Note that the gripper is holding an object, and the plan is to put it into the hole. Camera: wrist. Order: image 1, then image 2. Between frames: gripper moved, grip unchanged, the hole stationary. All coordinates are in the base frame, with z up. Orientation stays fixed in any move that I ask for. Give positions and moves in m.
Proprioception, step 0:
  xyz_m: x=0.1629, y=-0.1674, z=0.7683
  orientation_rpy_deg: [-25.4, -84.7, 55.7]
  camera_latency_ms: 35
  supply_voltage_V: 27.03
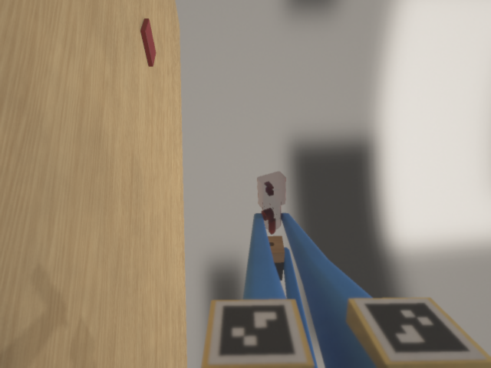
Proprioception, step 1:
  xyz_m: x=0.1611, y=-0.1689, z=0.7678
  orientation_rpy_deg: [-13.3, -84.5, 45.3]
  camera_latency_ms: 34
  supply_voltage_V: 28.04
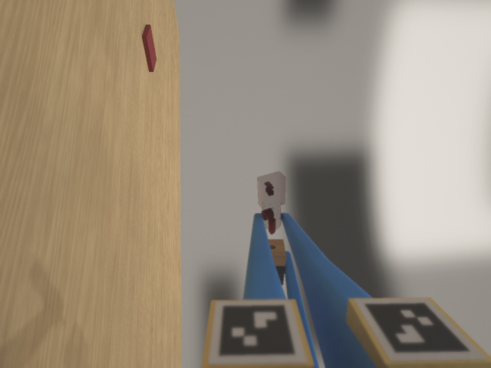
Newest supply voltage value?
28.04 V

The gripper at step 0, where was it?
x=0.1629, y=-0.1674, z=0.7683

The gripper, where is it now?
x=0.1611, y=-0.1689, z=0.7678

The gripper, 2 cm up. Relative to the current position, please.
x=0.0000, y=0.0000, z=0.0200
